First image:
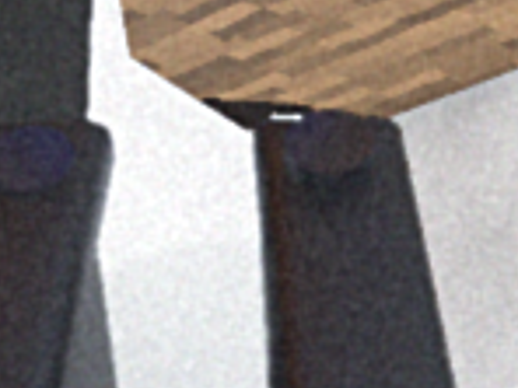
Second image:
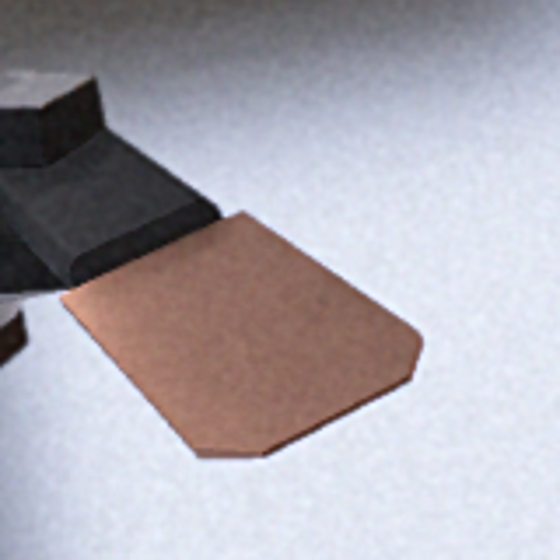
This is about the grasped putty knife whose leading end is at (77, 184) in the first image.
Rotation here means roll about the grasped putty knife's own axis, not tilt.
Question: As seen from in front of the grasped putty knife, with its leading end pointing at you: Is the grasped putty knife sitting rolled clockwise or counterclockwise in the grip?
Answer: Counterclockwise
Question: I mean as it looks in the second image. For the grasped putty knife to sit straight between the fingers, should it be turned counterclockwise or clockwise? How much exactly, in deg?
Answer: 11 degrees clockwise
